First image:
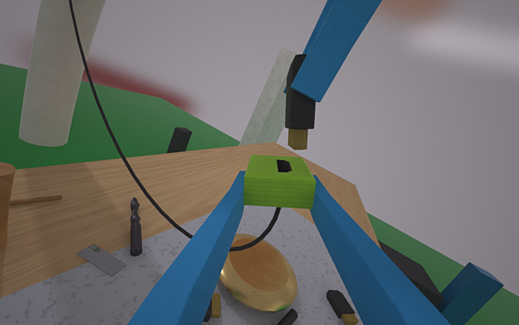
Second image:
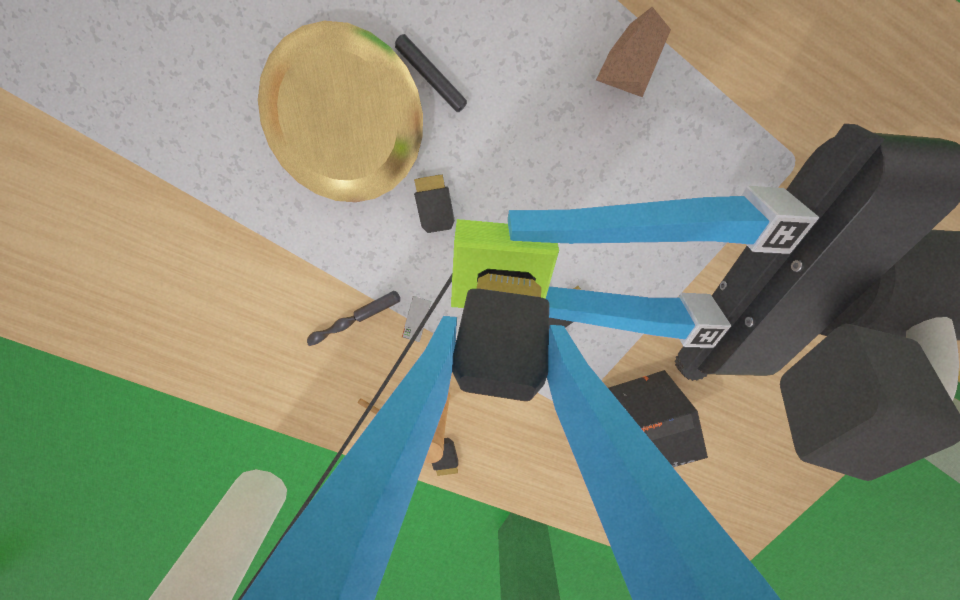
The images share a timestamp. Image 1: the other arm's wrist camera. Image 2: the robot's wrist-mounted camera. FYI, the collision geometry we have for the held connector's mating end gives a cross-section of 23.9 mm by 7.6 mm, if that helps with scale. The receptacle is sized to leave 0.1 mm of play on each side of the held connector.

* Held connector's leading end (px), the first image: [297, 147]
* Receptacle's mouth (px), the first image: [283, 165]
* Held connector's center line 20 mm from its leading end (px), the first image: [298, 111]
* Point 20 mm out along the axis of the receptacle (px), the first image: [286, 131]
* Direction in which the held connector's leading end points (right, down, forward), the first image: [-0.01, 0.98, 0.18]
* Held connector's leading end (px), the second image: [509, 283]
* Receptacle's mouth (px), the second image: [506, 277]
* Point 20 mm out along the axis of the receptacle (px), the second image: [508, 312]
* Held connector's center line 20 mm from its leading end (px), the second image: [504, 323]
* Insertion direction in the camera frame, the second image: [0.02, -0.70, 0.72]
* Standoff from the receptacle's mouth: 11.1 mm
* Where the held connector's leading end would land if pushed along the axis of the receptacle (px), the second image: [508, 265]
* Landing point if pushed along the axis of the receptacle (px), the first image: [295, 166]
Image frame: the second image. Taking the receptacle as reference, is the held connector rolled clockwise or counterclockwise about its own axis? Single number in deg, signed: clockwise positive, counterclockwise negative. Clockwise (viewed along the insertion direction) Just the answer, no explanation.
-2
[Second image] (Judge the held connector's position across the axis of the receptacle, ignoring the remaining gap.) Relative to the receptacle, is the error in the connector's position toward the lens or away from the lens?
Toward the lens
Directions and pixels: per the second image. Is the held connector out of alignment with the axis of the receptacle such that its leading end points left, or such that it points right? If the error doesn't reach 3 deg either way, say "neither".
Right
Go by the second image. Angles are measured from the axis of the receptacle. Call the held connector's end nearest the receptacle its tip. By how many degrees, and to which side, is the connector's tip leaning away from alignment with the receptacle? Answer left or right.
7 degrees, right
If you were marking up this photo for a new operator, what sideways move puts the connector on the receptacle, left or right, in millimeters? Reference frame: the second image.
Left, 1.0 mm
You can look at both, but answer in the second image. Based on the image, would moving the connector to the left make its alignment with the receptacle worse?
No
